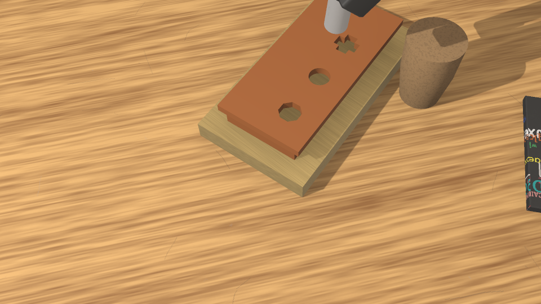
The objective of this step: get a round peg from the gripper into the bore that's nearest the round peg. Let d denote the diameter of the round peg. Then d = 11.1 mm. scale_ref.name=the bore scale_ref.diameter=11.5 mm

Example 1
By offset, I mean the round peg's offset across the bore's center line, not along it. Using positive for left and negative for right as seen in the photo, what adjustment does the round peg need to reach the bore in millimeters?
+5.7 mm

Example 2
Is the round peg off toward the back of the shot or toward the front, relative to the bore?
Toward the back

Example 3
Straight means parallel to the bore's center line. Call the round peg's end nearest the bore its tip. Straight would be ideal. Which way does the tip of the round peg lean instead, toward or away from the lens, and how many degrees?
Away from the lens, 7.4°

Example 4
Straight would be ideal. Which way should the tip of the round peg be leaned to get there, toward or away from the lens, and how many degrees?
Toward the lens, 7.4°

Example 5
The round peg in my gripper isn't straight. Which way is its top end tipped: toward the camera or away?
Toward the camera.
